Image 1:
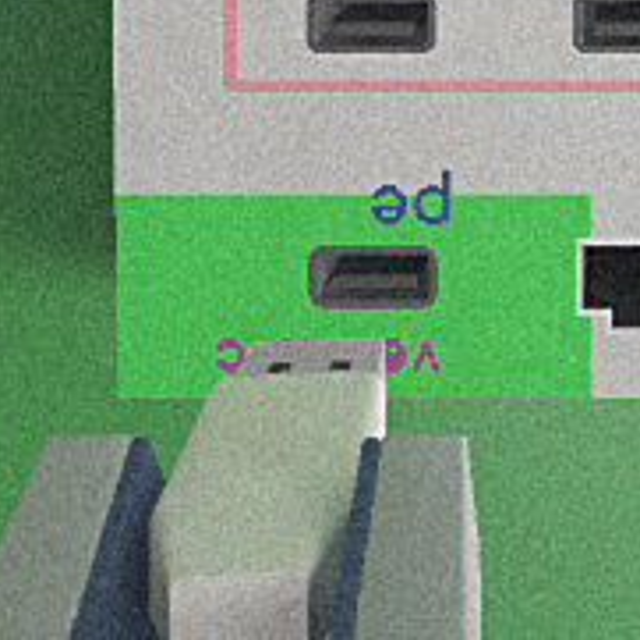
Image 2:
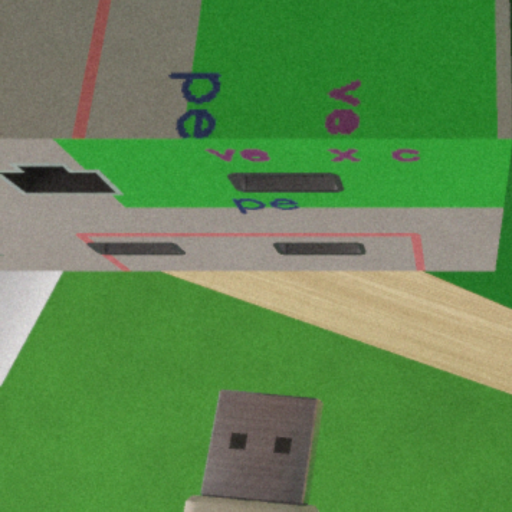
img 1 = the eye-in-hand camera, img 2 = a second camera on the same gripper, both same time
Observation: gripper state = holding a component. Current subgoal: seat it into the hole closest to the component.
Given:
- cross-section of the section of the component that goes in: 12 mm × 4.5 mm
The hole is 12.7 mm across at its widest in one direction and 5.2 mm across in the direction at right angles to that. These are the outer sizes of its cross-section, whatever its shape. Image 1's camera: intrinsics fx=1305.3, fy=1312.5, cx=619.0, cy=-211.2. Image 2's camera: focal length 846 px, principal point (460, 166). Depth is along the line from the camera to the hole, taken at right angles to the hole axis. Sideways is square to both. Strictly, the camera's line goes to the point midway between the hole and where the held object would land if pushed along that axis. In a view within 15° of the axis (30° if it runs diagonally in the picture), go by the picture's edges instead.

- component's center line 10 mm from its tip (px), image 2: (258, 482)
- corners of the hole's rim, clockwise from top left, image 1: (316, 254), (429, 254), (429, 300), (316, 300)
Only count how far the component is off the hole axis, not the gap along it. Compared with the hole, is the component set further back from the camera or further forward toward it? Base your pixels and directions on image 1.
Further forward
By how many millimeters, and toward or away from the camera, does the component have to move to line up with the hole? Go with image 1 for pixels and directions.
3 mm away from the camera.
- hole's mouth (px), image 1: (373, 277)
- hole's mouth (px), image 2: (286, 182)
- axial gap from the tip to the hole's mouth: 27 mm
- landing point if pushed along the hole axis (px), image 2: (289, 191)
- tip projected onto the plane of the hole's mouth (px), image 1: (374, 250)
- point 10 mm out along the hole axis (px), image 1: (355, 316)
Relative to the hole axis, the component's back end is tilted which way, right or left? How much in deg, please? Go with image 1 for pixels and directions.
3.8° right
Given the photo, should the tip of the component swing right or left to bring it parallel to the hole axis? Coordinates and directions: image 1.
right
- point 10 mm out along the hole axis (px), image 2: (280, 256)
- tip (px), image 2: (272, 395)
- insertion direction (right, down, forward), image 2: [0.00, -0.92, 0.39]
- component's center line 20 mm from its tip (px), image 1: (283, 478)
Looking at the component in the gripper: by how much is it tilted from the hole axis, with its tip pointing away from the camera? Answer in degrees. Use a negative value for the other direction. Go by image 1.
+3.9
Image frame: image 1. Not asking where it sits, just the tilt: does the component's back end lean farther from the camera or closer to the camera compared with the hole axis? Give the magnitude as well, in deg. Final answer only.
3.9° closer
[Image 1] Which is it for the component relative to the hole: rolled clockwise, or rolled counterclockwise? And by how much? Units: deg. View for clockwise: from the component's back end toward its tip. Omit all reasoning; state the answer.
0.0°
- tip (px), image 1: (319, 363)
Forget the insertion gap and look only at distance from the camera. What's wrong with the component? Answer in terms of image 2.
Too far from the camera.
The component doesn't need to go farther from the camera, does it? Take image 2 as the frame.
No, it doesn't.
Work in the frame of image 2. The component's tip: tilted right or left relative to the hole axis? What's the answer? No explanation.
right
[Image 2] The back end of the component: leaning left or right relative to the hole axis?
left
